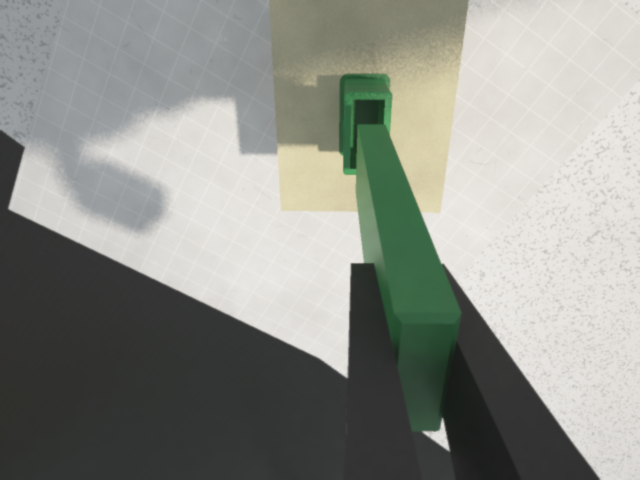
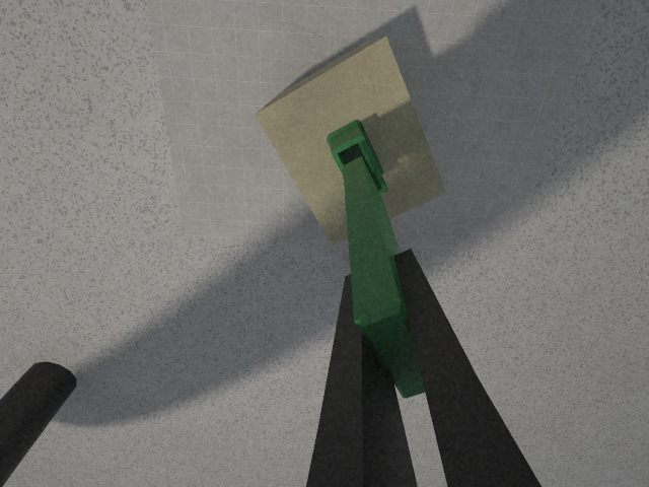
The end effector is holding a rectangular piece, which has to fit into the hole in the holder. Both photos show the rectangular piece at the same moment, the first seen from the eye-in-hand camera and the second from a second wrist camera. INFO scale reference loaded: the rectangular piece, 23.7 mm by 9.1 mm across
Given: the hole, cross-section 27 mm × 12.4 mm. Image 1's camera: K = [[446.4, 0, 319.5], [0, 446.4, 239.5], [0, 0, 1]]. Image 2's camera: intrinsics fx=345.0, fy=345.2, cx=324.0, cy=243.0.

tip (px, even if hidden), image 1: (369, 158)
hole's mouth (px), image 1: (366, 135)
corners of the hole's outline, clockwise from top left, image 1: (351, 99), (385, 99), (381, 169), (349, 169)
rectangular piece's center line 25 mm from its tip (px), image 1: (375, 186)
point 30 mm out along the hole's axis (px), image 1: (371, 160)
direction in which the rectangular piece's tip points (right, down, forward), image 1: [0.02, -0.48, 0.87]
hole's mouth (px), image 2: (360, 171)
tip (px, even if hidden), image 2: (363, 183)
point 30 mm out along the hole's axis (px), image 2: (366, 192)
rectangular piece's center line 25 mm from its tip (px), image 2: (368, 205)
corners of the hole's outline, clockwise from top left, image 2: (337, 153), (360, 141), (382, 188), (360, 199)
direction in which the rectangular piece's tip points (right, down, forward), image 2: [0.02, -0.48, 0.87]
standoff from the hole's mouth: 0.0230 m
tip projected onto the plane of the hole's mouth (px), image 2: (359, 168)
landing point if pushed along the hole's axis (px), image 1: (366, 139)
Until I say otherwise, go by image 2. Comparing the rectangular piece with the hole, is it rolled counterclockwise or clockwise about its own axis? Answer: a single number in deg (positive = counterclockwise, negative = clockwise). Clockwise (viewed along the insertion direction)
0
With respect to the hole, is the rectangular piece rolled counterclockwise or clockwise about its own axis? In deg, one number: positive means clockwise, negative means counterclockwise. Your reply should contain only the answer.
0
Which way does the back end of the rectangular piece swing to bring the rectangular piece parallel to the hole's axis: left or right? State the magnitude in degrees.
1° right
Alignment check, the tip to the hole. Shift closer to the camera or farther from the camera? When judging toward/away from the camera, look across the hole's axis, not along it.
farther
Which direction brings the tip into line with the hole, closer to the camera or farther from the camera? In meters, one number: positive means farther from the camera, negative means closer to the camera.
0.0015
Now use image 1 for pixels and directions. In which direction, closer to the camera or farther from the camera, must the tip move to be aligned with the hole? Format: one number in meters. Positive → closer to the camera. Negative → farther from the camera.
0.0015
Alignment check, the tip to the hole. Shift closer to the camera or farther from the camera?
closer
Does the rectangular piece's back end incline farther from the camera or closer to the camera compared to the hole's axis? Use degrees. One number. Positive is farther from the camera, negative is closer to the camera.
1
